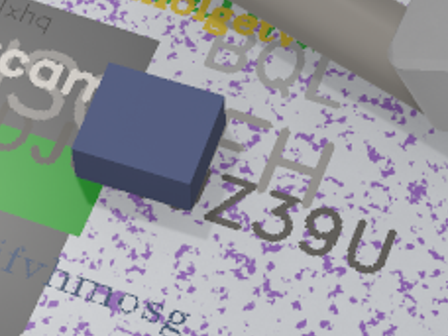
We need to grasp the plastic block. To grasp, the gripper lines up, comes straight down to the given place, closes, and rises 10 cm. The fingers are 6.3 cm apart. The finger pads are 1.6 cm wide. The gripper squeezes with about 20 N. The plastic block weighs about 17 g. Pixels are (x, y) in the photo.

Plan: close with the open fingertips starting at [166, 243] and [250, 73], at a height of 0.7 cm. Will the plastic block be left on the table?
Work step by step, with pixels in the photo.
Way in: clear.
The fingers overlap it by 1.0 cm from their tips.
Width at the pads: 3.1 cm
Once gripped, the pads press on it head-on.
Weight: about 17 g
Center of mass: [149, 136], 1.6 cm horizontally from the middle of where it's gripped
The pads can hold that.
Answer: No.
